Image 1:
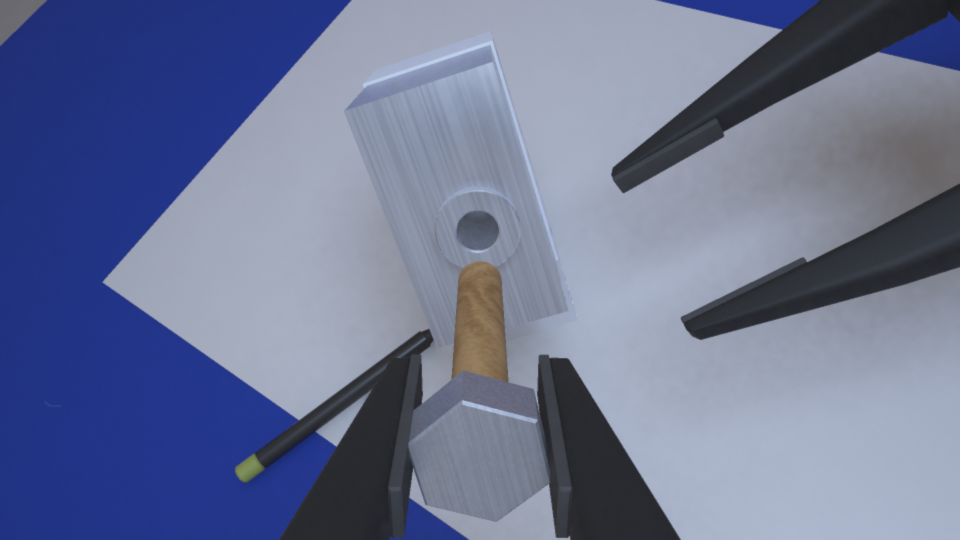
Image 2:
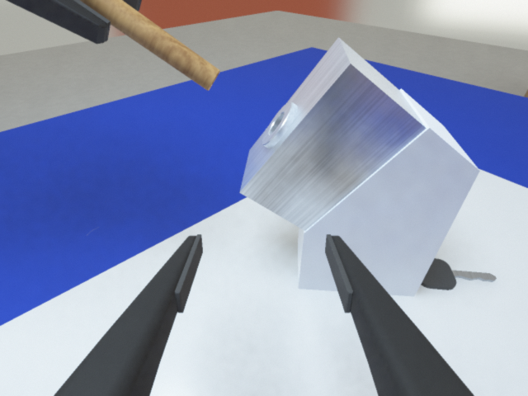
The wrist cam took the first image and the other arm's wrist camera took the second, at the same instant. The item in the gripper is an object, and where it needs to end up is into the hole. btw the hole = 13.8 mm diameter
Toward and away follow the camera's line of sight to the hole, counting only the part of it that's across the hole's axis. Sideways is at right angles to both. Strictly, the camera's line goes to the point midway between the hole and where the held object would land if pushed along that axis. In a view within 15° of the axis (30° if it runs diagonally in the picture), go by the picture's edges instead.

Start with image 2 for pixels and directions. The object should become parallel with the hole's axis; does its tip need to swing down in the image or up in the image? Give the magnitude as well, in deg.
0.0 deg
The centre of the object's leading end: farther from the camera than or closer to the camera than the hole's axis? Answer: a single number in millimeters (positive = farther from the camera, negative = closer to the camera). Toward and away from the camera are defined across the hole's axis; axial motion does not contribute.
-1
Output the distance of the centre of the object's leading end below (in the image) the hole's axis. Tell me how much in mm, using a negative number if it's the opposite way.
0
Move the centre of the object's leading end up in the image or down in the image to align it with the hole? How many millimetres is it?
0 mm
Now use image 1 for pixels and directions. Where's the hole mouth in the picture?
(477, 231)
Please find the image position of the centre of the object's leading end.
(479, 280)
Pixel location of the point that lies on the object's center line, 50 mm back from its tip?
(479, 376)
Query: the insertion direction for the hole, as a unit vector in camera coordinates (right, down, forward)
[0.00, -0.39, 0.92]
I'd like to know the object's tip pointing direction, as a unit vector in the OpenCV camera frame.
[0.00, -0.39, 0.92]
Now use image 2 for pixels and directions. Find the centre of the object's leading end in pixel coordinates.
(214, 81)
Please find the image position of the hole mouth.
(276, 123)
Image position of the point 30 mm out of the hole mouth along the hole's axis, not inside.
(230, 91)
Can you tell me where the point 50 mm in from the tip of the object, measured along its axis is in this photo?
(121, 15)
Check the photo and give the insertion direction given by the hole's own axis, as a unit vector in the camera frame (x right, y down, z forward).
[0.82, 0.49, 0.31]
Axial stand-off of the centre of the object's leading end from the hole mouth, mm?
39 mm
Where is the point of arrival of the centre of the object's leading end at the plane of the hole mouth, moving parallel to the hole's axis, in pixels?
(276, 124)
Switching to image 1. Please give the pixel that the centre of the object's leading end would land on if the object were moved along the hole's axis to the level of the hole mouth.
(479, 231)
